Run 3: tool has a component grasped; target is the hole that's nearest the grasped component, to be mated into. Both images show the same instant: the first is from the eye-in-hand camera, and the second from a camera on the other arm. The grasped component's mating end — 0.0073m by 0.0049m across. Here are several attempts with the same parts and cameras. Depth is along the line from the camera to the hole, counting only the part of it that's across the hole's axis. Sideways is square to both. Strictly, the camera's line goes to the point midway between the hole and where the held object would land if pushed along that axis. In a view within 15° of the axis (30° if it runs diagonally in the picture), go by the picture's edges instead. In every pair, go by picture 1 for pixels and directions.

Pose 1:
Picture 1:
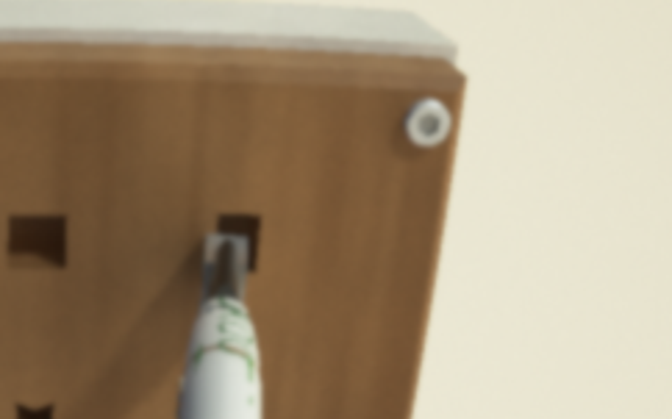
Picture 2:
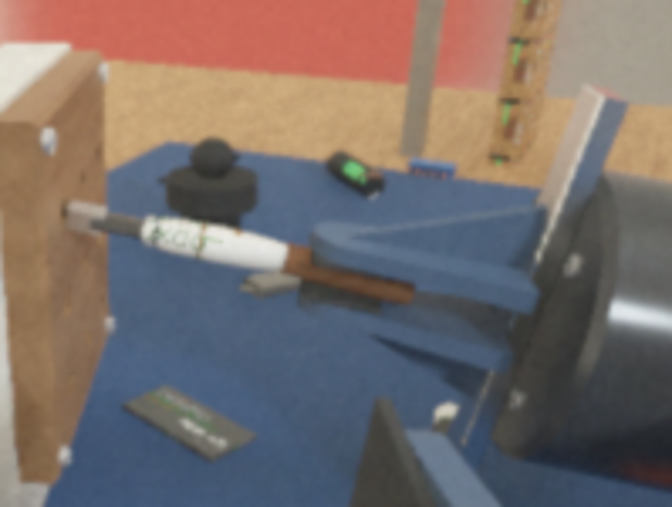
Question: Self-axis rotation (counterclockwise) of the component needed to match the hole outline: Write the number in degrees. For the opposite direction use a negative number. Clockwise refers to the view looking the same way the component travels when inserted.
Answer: +2
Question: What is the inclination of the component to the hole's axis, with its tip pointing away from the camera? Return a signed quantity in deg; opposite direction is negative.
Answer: +5
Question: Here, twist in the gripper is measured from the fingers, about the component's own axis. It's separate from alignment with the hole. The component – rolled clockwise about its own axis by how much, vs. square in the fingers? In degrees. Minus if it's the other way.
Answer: +1
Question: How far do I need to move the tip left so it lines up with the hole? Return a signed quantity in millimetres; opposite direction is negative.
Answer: -2.4
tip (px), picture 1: x=223, y=262
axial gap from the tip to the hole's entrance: 0.6 mm

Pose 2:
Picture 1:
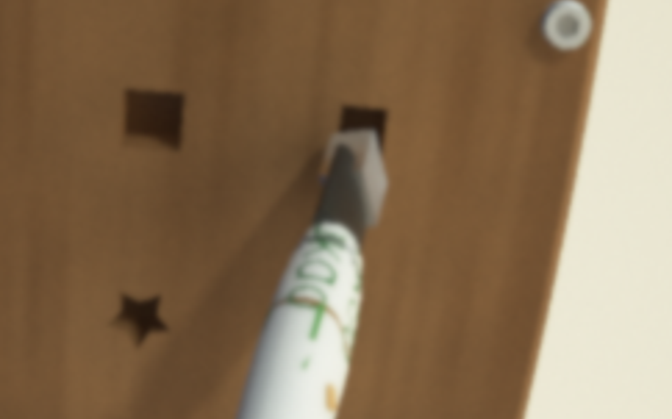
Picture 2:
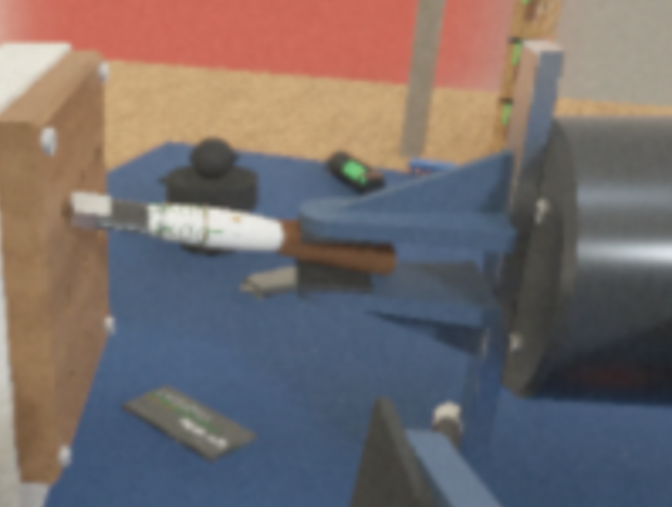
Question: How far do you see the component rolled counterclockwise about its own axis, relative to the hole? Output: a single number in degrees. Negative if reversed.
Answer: +20
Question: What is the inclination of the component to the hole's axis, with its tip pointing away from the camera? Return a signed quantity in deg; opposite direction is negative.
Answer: -10
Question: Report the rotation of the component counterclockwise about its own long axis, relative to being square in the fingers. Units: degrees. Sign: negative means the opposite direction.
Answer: +21
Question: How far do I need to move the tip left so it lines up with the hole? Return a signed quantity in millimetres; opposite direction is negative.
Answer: -0.7
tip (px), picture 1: x=360, y=157
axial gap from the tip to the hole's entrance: 1.4 mm

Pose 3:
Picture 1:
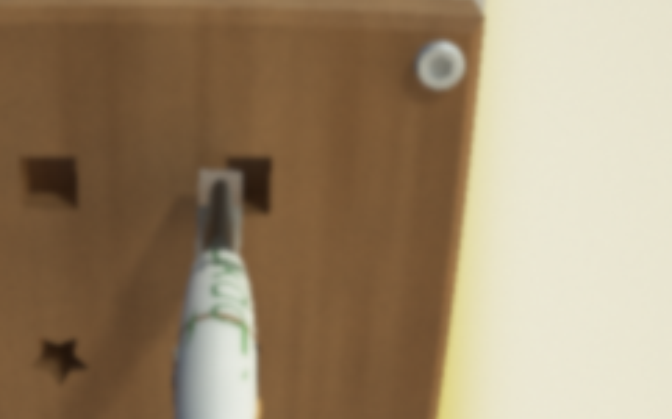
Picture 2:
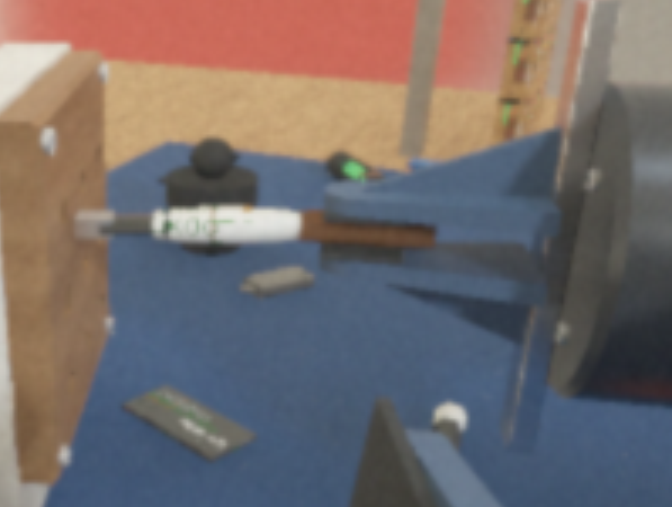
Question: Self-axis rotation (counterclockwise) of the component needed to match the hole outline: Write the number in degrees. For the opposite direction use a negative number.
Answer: +2
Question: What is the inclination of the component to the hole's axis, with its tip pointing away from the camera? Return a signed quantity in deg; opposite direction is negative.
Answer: -3
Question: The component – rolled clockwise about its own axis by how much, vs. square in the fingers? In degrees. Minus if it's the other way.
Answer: -2
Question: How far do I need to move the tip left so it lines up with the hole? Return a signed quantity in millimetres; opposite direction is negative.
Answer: -3.5
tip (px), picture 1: x=219, y=196
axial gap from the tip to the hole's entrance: 2.9 mm

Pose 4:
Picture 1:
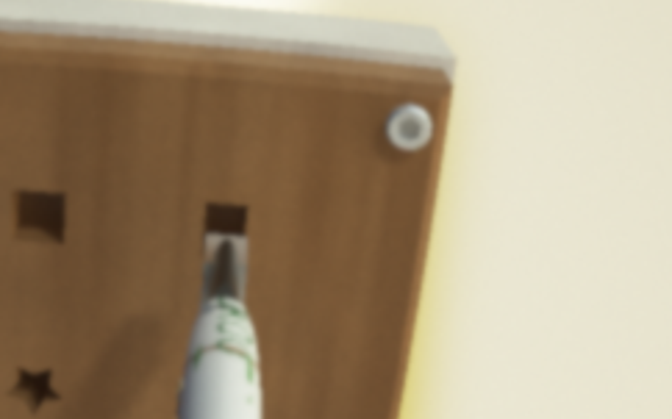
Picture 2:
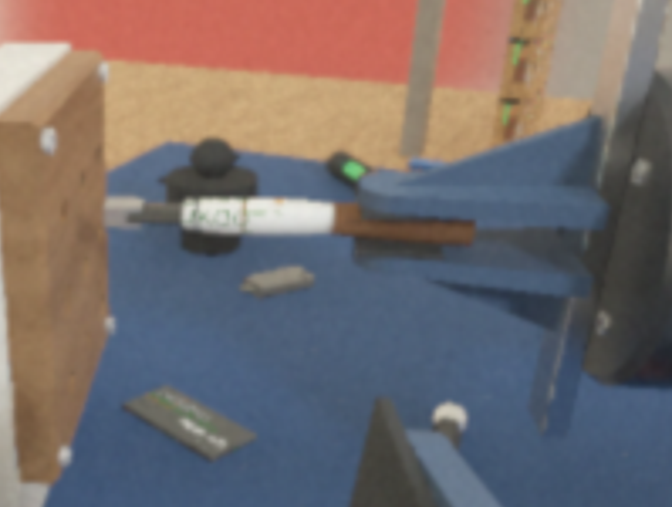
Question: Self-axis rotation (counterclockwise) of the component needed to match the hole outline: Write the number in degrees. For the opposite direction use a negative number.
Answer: 0
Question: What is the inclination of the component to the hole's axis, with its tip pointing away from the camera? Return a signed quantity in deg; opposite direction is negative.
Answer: 0
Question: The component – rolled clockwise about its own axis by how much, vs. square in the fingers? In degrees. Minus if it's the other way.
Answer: 0
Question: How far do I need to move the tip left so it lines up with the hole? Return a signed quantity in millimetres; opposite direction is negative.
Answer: 0.0
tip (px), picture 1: x=223, y=262
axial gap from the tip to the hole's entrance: 10.2 mm

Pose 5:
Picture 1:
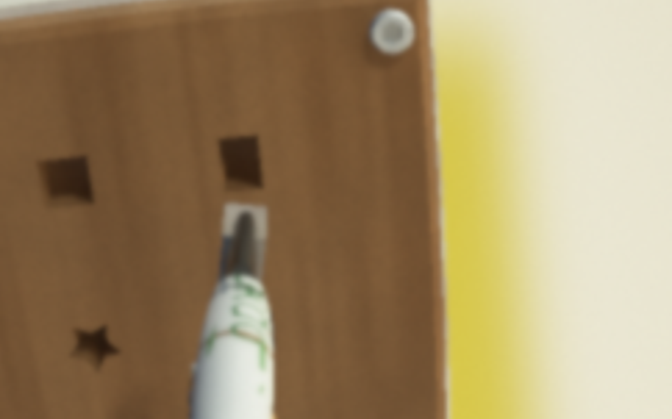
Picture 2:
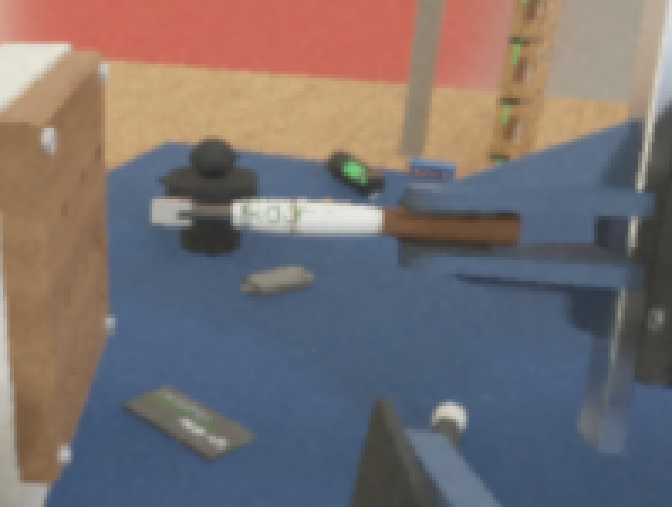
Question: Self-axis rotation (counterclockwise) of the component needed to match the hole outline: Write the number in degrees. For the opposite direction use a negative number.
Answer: +11
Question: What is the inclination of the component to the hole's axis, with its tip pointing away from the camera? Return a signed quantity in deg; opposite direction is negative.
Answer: -4
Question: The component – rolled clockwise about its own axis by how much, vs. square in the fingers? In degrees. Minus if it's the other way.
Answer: 0
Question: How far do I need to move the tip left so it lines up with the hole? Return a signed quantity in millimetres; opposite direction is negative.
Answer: +0.2
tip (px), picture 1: x=243, y=231
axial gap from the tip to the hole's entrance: 21.7 mm
